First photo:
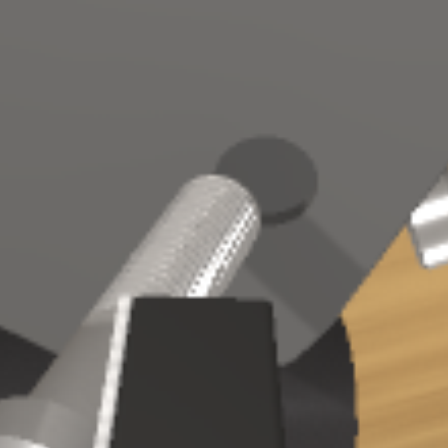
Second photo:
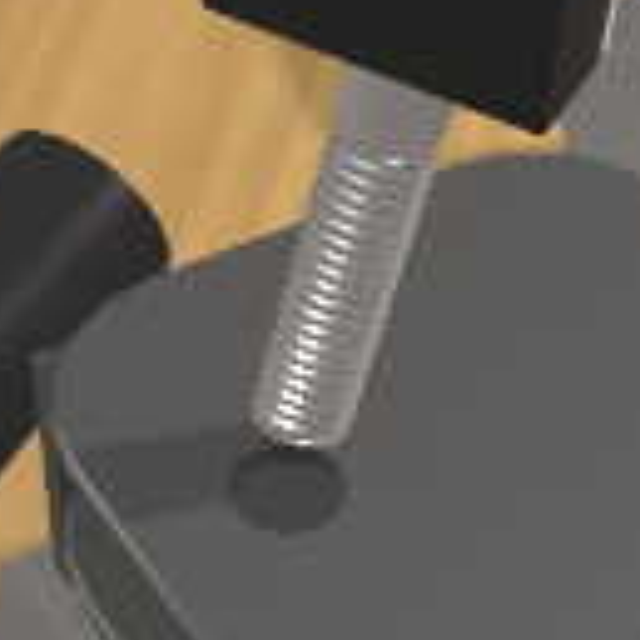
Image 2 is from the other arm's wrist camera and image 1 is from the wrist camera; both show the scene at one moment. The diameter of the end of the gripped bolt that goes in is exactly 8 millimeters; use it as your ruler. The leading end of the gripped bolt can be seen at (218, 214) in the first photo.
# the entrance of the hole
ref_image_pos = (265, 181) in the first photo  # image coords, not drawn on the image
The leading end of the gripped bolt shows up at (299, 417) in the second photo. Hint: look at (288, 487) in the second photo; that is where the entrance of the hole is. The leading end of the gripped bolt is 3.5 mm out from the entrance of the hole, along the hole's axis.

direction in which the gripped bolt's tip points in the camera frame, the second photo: [-0.33, 0.76, 0.56]
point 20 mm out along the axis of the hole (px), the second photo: (297, 299)
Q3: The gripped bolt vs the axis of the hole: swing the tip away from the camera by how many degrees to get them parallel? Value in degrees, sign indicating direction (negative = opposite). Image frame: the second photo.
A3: 9
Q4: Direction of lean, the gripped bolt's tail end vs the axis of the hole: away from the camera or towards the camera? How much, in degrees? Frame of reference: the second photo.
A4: away, 9°
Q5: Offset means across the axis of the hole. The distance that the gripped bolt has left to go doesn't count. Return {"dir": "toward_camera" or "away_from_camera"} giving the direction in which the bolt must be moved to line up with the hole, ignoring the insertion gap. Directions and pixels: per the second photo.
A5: {"dir": "toward_camera"}
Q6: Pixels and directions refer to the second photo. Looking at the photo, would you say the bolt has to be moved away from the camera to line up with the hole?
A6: No
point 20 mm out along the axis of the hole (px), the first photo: (258, 310)
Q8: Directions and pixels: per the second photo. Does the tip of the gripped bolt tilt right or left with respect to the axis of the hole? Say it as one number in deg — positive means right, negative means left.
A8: -11
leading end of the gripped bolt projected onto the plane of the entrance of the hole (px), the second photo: (297, 447)
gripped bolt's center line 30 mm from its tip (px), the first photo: (103, 383)
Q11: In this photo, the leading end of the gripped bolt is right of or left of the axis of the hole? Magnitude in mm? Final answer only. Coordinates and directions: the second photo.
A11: right, 0.6 mm
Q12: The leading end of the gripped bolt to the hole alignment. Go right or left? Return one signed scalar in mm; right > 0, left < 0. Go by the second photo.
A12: -0.6
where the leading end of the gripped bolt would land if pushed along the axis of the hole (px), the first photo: (220, 193)
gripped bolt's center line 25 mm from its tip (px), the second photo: (385, 142)
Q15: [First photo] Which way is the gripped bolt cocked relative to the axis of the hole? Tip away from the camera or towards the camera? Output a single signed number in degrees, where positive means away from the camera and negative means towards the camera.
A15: 5
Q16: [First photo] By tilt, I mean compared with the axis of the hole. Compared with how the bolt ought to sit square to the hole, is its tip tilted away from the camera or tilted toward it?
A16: Away from the camera
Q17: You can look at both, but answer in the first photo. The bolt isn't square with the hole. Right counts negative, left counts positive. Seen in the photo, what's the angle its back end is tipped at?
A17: 14°
